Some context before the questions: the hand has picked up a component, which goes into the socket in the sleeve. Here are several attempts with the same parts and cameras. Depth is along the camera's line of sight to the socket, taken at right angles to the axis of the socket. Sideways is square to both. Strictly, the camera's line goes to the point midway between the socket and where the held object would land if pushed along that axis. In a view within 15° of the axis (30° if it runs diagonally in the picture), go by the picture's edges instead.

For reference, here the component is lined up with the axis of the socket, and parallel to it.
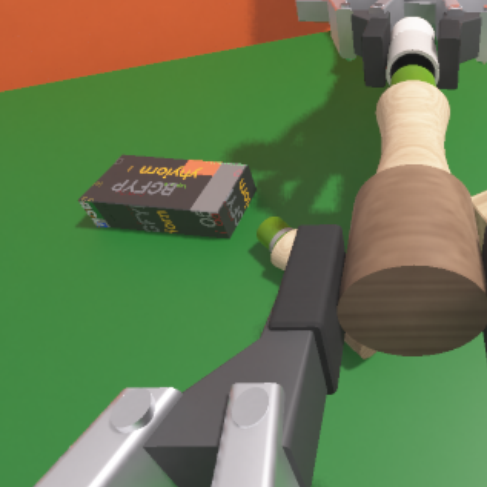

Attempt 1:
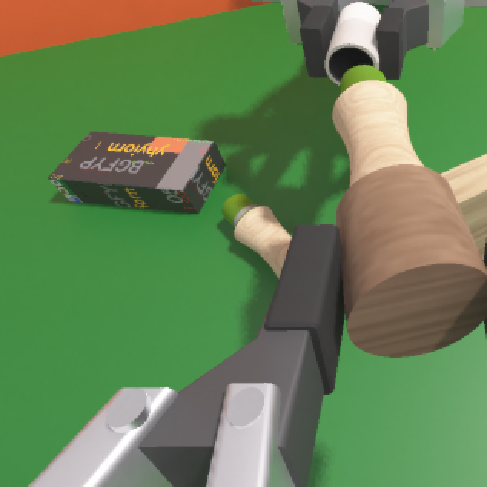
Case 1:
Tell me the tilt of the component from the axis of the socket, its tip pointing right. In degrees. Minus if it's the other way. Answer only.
-11

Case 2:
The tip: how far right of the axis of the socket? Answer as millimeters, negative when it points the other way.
5

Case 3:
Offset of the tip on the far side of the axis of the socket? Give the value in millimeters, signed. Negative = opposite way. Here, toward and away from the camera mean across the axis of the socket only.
-2

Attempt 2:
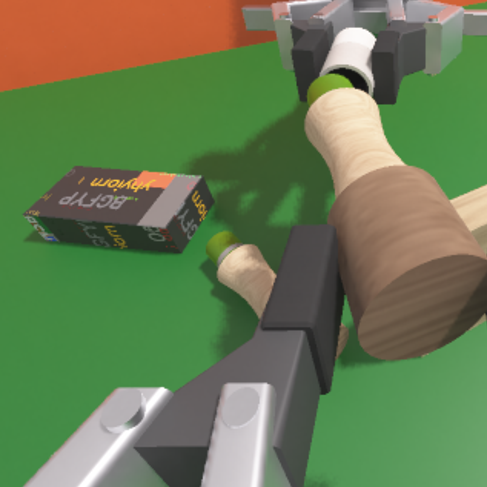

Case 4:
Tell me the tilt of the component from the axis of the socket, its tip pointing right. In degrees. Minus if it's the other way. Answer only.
-19

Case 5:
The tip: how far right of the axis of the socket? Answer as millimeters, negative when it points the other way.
-4

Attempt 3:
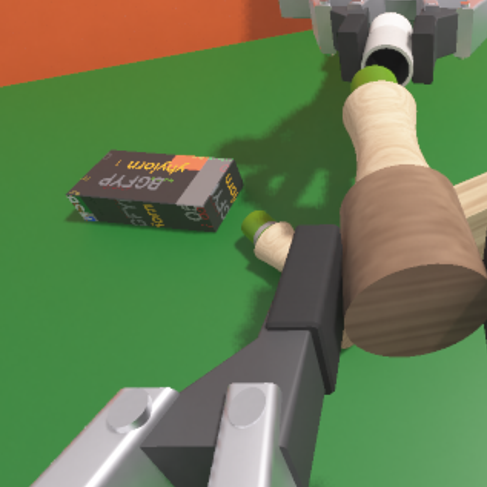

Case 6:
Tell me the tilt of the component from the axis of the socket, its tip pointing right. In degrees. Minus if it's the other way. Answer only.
-10

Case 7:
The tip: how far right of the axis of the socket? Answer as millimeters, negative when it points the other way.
-4

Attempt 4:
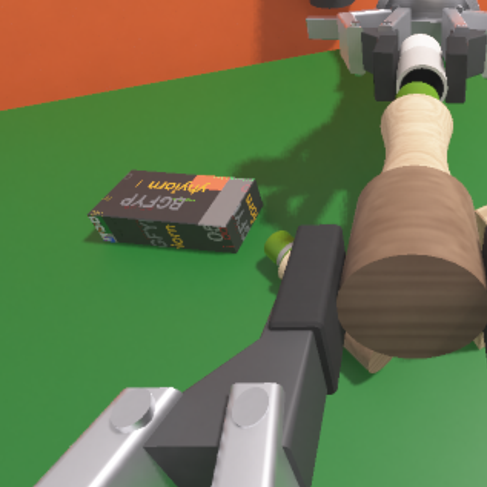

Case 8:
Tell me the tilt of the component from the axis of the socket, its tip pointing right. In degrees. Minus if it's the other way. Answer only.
1

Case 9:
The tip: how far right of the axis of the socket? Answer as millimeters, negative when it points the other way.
-2

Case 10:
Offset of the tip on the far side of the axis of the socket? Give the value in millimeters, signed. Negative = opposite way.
0

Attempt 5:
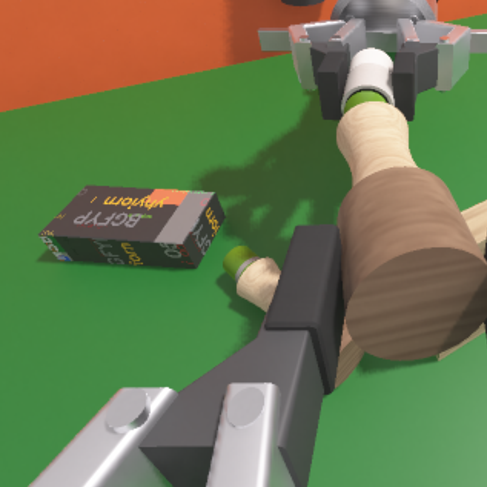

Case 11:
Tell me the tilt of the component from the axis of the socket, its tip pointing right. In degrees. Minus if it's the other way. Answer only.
-9

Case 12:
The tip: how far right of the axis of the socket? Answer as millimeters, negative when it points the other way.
-1

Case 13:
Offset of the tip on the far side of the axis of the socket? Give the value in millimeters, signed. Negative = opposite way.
-2

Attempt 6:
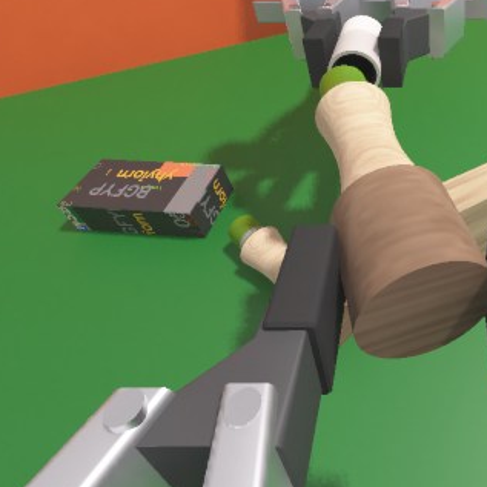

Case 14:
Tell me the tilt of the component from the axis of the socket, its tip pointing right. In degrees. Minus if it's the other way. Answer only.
-17

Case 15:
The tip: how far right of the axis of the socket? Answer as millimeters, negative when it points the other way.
-3

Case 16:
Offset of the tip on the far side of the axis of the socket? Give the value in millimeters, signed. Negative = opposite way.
-2

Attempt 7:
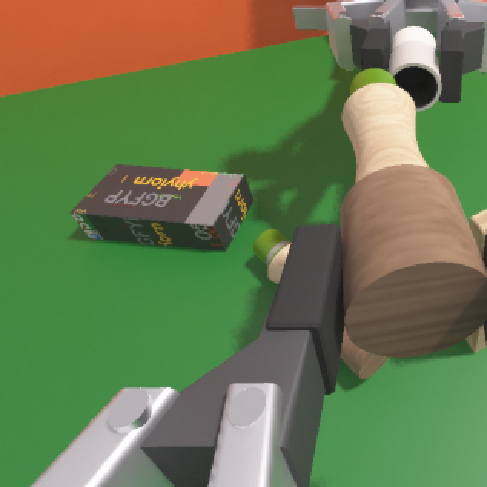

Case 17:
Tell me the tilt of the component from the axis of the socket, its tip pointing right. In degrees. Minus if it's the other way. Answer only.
-10

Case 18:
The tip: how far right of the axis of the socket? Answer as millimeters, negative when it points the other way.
-15
